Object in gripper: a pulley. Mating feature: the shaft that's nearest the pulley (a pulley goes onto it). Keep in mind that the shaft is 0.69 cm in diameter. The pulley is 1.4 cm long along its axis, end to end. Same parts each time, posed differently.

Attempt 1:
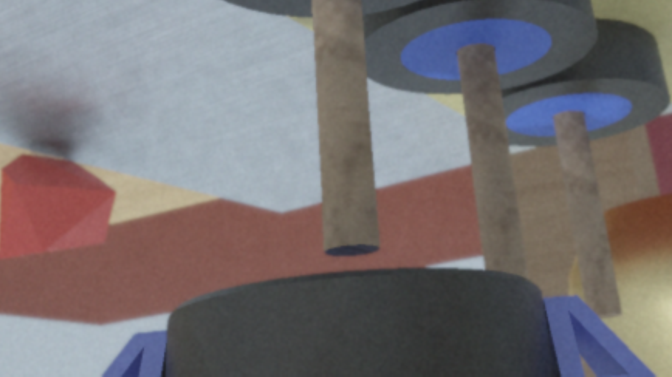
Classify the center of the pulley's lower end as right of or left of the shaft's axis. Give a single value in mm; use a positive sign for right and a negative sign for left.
0.0
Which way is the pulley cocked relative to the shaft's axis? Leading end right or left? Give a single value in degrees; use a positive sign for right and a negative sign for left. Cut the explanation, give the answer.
0.0
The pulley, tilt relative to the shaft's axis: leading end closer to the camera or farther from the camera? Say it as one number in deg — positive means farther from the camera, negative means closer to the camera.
0.0
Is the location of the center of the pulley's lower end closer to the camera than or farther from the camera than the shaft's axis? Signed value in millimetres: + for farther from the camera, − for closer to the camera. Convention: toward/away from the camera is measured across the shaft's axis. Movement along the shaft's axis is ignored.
0.0
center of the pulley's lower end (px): [355, 303]
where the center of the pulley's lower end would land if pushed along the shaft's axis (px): [352, 250]

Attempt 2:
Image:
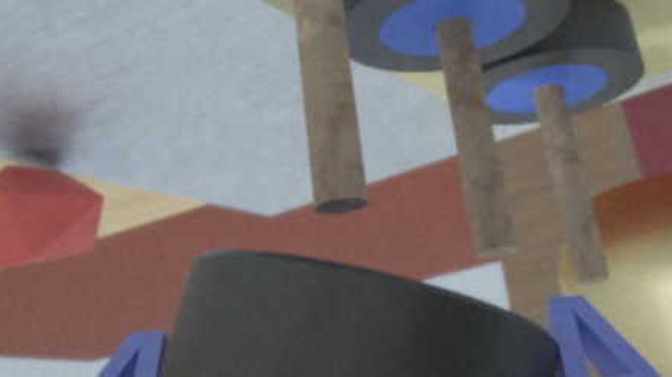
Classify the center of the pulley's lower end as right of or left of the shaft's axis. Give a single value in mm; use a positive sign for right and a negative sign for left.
+2.3
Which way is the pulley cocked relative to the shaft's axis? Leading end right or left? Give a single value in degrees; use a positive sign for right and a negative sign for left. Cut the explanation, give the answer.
+19.7
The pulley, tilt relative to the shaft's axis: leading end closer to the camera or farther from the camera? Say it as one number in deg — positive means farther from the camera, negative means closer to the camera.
-0.9
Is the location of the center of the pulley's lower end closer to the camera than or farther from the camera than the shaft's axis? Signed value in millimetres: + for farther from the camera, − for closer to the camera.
-0.3
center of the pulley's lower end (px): [372, 302]
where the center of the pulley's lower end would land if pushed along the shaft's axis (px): [359, 203]

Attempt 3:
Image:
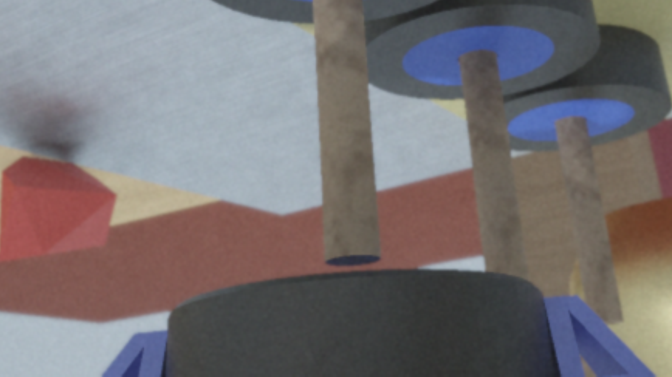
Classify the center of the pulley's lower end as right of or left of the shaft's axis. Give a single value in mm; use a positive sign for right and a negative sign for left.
+0.1
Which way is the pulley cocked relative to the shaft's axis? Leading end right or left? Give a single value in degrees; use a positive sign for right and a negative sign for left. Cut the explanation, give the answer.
+0.4
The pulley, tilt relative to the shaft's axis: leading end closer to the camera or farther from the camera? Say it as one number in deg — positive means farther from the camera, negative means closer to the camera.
-0.1
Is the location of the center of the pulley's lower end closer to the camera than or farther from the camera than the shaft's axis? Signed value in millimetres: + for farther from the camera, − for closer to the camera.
0.0
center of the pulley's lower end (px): [356, 303]
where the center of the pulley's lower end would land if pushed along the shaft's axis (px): [353, 260]

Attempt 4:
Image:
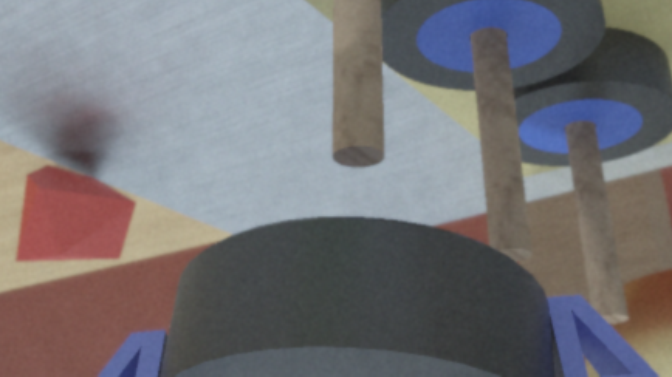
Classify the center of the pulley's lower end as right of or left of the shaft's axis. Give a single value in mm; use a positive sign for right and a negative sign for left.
+0.3
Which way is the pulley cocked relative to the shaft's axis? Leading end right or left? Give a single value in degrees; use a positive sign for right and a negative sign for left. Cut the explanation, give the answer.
+3.8
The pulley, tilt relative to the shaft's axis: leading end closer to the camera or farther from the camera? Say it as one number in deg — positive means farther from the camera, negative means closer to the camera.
+8.1
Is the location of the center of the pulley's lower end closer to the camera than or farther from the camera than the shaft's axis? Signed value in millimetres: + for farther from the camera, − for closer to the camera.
+1.2
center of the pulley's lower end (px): [362, 303]
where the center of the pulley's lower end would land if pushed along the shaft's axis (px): [360, 160]

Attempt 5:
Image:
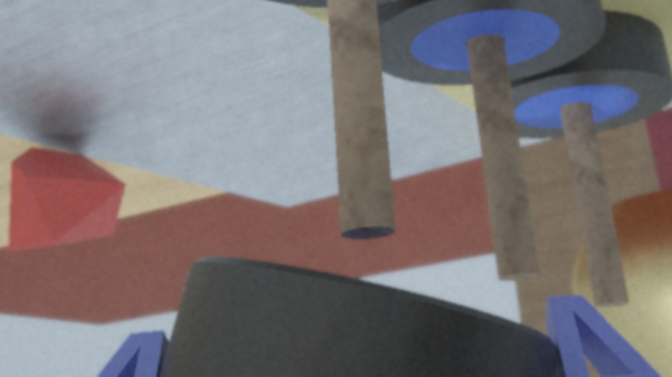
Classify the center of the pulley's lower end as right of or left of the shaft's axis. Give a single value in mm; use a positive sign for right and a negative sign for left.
-0.1
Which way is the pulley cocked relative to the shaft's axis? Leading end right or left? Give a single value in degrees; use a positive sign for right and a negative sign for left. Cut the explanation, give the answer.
+16.4
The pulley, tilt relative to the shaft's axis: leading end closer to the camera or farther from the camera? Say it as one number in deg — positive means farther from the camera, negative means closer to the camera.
-3.0
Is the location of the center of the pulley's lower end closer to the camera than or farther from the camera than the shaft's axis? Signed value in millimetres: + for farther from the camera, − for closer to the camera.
-1.4
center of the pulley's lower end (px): [372, 303]
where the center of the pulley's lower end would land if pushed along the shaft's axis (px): [367, 230]

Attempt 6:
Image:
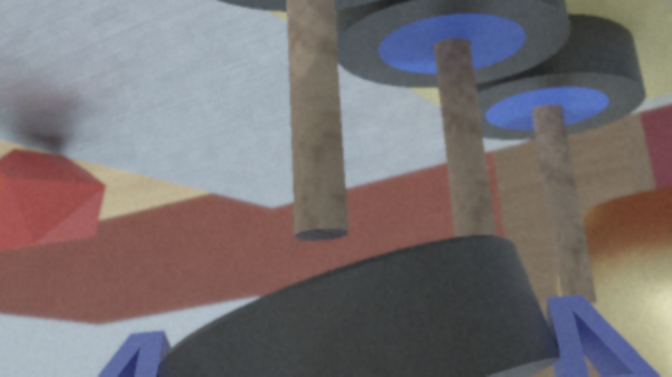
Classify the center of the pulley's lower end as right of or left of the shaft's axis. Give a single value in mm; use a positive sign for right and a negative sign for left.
+1.9
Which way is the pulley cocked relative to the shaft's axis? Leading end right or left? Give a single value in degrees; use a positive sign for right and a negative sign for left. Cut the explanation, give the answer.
-14.2
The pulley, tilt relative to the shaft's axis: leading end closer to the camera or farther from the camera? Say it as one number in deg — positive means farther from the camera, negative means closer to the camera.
+1.4
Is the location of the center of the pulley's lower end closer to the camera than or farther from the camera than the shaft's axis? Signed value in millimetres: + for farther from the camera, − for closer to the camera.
-3.5
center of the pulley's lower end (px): [340, 305]
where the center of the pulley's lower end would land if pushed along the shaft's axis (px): [336, 227]

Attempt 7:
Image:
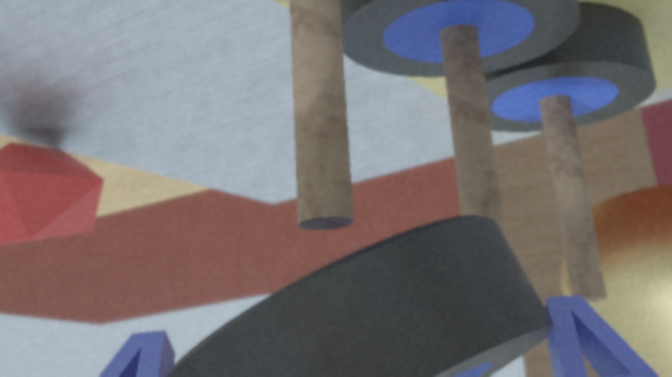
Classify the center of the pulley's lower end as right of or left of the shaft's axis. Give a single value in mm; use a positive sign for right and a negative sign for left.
+0.4
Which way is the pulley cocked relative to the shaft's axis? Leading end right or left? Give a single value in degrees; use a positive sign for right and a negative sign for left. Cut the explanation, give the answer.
-21.8
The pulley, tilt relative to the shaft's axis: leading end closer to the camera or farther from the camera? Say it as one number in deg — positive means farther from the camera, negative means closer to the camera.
+3.1
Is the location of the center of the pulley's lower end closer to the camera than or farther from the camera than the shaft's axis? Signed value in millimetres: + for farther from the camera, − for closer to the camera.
+2.4
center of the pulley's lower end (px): [333, 306]
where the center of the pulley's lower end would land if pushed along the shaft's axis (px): [329, 227]

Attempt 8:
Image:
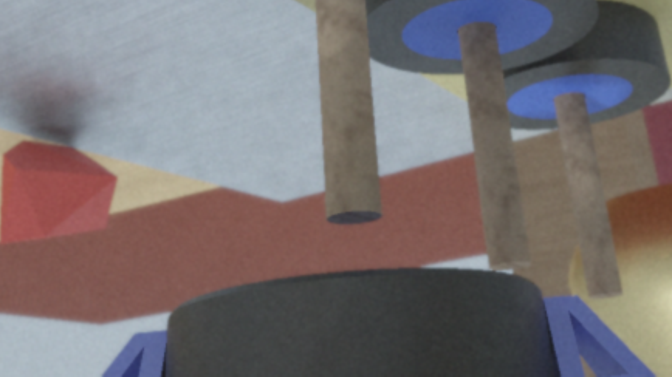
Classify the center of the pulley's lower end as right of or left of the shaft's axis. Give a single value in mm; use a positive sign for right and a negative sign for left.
-0.5
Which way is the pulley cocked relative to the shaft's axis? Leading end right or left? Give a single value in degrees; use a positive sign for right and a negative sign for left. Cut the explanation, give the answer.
0.0
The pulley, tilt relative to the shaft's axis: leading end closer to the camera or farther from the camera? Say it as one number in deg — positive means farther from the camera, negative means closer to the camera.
0.0
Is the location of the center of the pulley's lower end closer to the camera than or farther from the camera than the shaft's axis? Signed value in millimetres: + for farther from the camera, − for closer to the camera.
+1.5
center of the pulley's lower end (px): [355, 303]
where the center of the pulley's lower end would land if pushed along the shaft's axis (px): [350, 221]
